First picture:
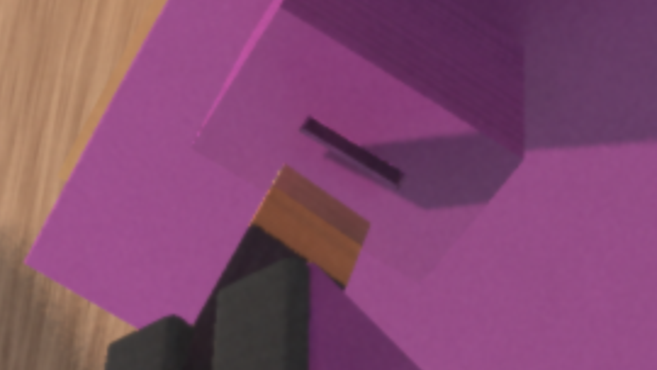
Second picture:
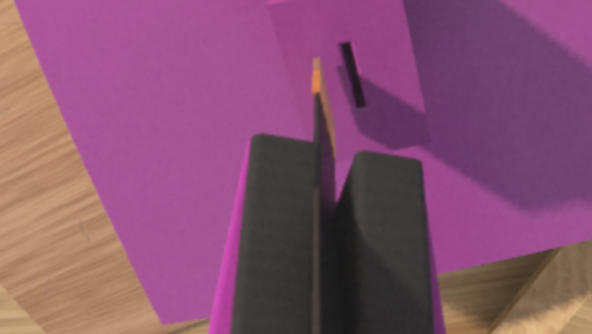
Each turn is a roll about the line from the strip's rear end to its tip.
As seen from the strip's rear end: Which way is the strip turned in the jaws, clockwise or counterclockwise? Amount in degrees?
counterclockwise, 24°
